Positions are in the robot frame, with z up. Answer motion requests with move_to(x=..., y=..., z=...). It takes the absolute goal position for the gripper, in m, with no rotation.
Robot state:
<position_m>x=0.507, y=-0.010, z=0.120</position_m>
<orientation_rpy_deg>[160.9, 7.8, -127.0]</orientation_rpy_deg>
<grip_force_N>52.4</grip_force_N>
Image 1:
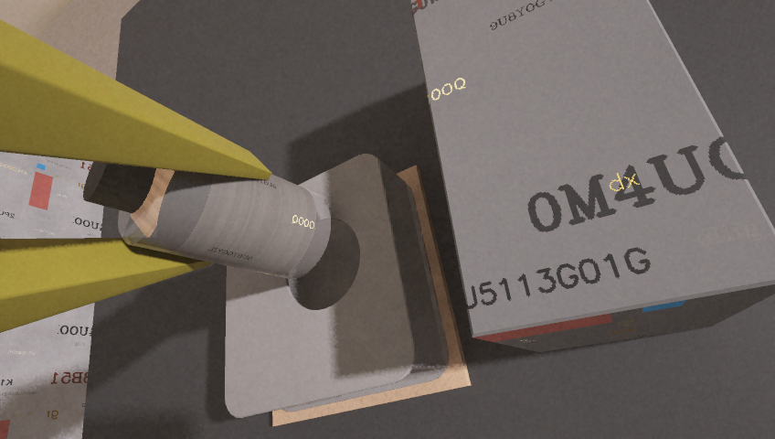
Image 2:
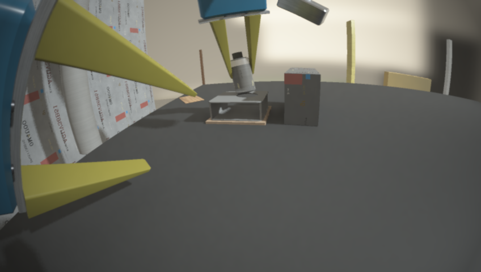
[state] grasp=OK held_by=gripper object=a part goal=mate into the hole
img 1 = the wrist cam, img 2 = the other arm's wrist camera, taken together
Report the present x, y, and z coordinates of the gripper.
x=0.507, y=-0.010, z=0.120
